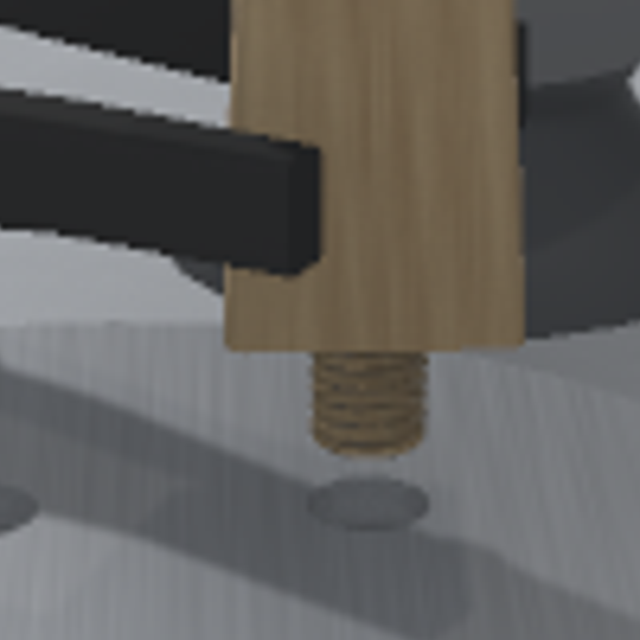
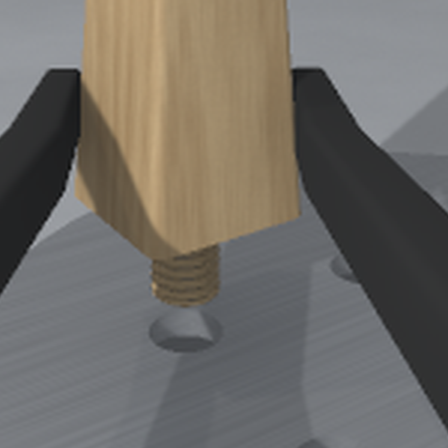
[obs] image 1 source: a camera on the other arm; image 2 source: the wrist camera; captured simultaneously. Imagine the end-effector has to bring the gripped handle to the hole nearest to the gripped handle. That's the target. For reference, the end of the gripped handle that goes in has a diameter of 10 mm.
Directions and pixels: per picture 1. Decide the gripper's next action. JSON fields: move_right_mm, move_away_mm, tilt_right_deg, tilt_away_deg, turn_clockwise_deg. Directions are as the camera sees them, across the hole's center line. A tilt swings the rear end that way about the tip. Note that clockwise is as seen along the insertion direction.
{"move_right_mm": 0.0, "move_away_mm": 0.0, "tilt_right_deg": 0, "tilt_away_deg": 0, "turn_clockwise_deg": 0}
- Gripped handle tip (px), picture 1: (368, 435)
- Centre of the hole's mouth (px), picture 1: (368, 503)
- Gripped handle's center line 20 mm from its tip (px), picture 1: (369, 211)
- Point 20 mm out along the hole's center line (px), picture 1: (369, 284)
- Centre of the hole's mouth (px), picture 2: (185, 331)
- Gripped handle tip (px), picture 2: (185, 289)
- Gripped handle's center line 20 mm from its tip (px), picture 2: (185, 155)
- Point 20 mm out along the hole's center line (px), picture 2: (185, 198)
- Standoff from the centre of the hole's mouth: 0.64 cm
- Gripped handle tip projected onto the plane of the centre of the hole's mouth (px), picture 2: (185, 331)
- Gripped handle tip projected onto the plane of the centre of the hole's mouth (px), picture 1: (368, 503)
